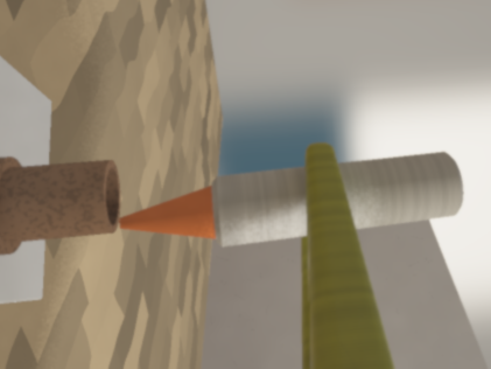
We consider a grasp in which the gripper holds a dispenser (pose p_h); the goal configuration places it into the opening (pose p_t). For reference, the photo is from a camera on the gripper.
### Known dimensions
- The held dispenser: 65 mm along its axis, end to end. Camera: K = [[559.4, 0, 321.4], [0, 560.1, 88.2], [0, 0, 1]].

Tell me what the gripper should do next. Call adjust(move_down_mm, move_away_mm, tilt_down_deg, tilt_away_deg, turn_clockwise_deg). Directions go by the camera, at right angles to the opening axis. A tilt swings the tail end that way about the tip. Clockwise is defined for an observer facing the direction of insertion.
adjust(-5.1, 2.7, 2, -1, 0)
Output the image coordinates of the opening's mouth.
(112, 196)
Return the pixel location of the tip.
(120, 223)
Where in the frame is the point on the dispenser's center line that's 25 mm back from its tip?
(257, 206)
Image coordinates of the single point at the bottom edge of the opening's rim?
(113, 225)
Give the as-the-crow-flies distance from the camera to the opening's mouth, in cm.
11.5 cm
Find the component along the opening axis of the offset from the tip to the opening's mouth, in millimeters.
2
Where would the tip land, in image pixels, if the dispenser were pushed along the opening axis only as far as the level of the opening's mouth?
(109, 224)
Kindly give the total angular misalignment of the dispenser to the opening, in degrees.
2
